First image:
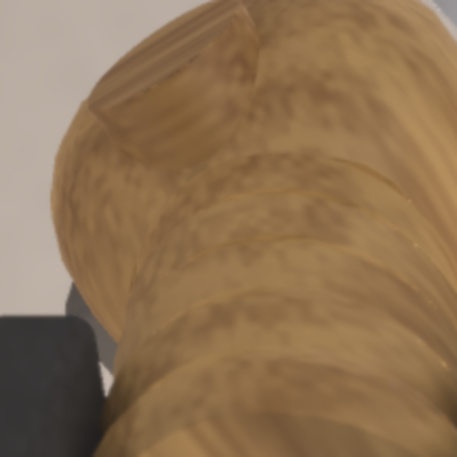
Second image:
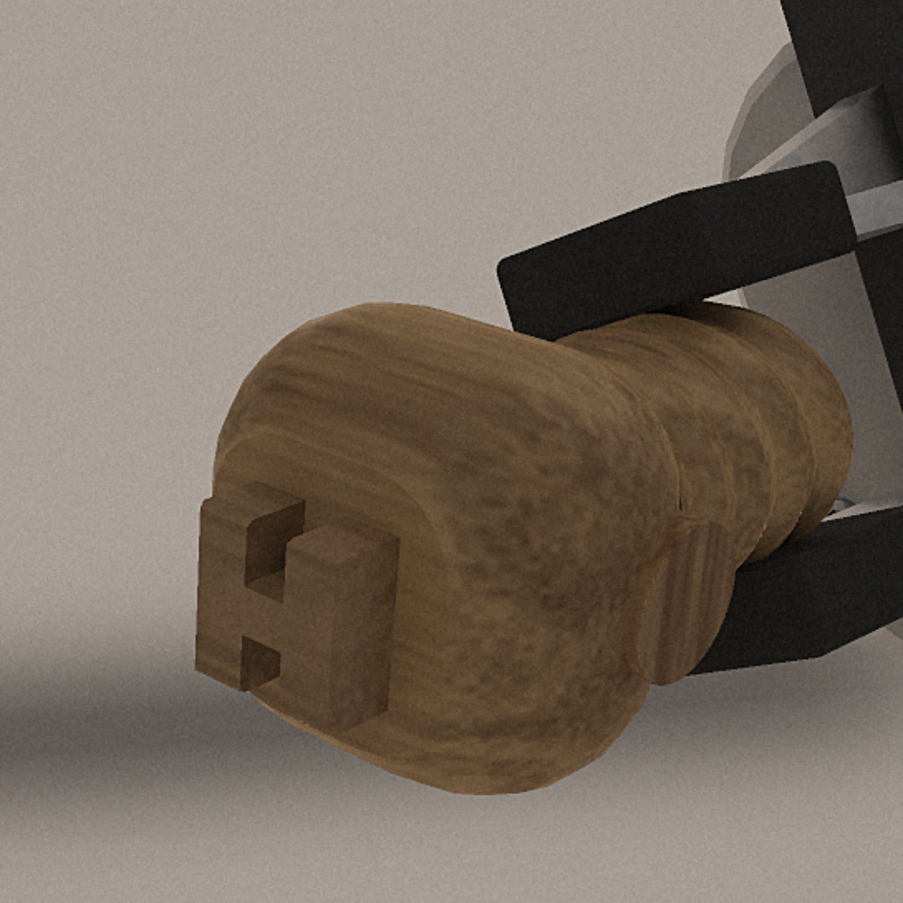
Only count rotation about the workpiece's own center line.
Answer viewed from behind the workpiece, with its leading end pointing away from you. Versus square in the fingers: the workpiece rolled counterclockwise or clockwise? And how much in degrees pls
29° counterclockwise

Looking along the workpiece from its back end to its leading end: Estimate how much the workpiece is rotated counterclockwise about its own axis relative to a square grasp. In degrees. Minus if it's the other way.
29

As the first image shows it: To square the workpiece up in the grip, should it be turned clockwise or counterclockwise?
Clockwise
